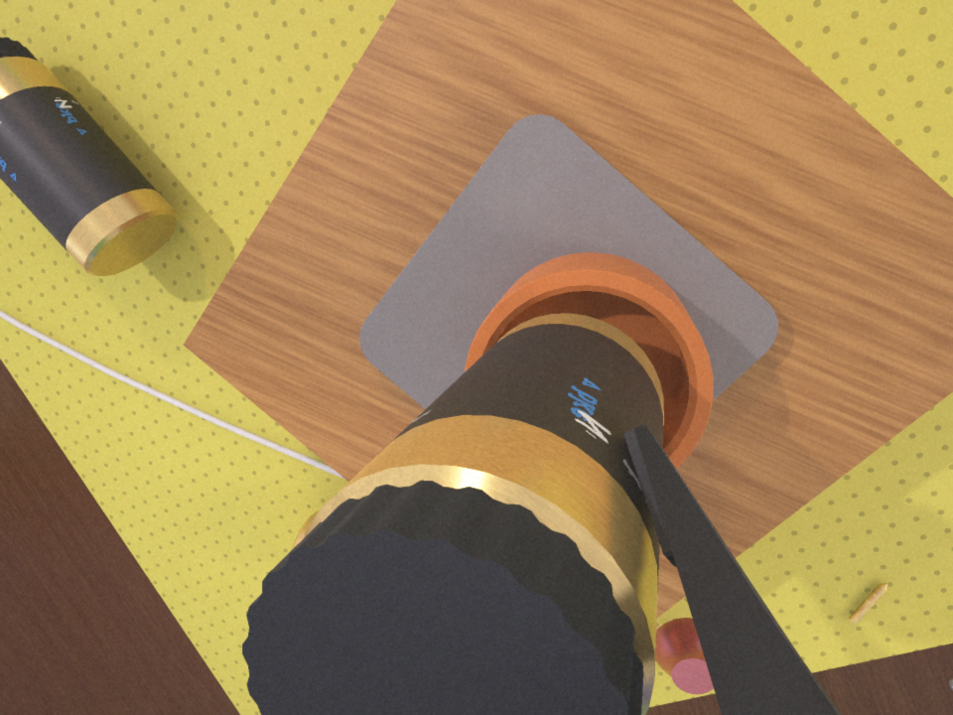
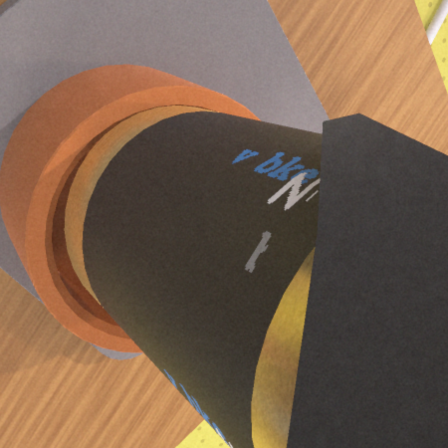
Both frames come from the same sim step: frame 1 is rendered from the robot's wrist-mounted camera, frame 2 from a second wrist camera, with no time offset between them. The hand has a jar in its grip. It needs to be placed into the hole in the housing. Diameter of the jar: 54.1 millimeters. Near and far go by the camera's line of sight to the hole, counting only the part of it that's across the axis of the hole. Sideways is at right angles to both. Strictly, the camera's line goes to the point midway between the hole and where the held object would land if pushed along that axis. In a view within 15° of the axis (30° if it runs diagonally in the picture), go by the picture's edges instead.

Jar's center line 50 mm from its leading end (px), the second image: (289, 284)
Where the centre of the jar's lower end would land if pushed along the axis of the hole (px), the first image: (567, 399)
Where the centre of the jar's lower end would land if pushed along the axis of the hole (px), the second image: (167, 213)
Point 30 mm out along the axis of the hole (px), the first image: (579, 434)
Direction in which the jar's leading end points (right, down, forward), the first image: [0.30, -0.27, 0.91]
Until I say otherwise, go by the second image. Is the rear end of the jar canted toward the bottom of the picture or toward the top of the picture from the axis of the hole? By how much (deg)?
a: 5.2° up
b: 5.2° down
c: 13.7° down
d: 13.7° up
a
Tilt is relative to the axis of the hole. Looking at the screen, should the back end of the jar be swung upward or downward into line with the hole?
downward
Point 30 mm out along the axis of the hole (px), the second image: (227, 279)
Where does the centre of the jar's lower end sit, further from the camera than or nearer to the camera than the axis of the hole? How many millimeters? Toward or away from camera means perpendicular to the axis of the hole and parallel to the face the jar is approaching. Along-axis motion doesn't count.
Nearer, 4.5 mm
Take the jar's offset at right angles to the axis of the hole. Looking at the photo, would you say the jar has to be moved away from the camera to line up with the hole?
Yes
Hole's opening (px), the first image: (583, 392)
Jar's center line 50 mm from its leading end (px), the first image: (530, 481)
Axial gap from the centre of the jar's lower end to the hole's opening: 2.6 mm
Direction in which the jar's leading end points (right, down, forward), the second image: [-0.52, -0.29, 0.81]
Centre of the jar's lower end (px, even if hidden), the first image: (567, 402)
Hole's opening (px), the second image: (172, 230)
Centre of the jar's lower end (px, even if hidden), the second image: (171, 216)
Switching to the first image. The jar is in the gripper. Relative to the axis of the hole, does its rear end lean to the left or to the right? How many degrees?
Left, 5.7°
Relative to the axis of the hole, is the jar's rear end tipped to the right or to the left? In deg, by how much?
Left, 5.7°
